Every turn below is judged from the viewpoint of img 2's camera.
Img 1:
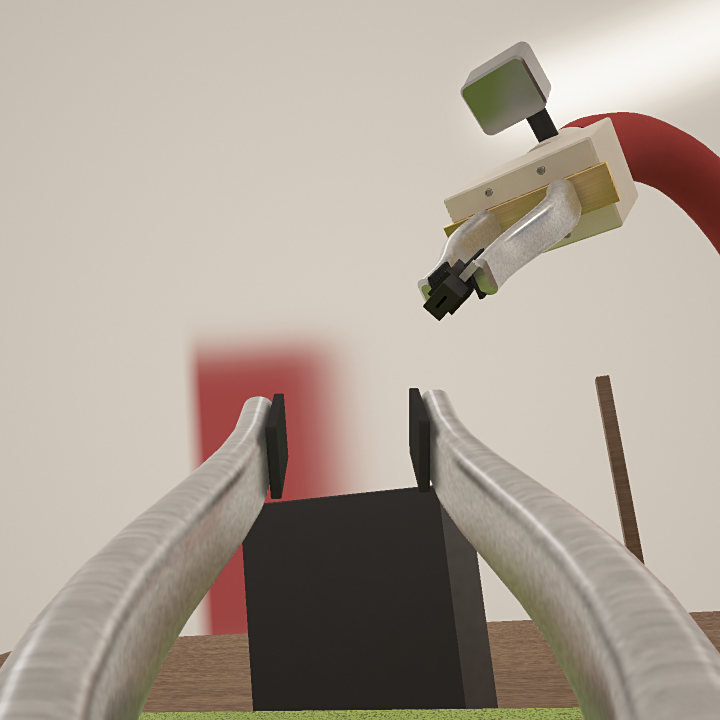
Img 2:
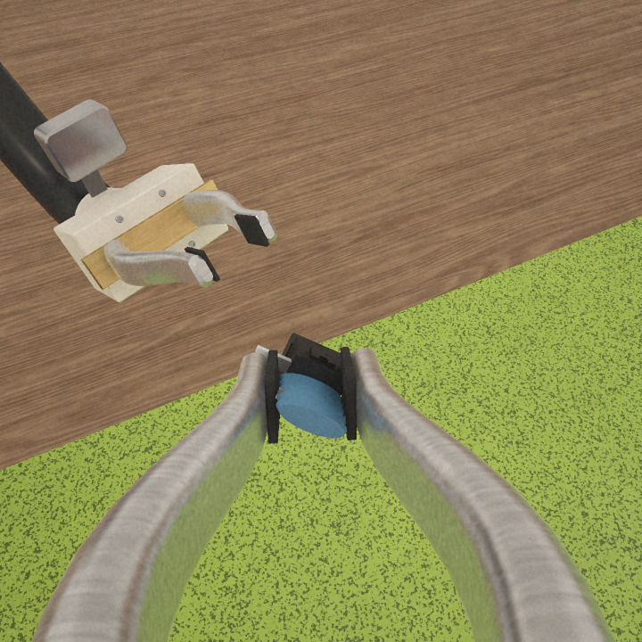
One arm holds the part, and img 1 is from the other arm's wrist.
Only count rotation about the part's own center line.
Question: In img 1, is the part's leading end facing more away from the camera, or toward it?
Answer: toward
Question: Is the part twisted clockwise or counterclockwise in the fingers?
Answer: clockwise
